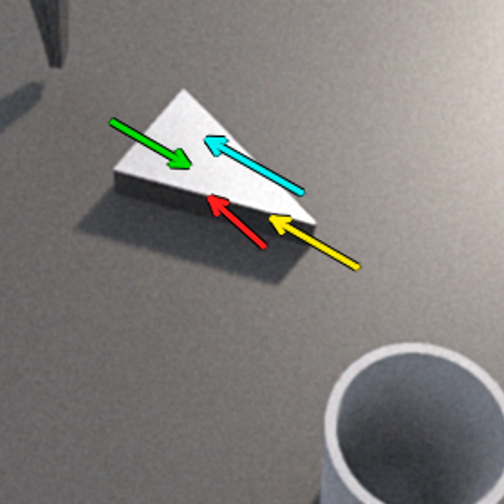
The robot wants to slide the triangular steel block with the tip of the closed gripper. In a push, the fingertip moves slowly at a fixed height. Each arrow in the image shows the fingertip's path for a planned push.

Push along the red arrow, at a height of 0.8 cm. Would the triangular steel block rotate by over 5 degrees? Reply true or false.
true
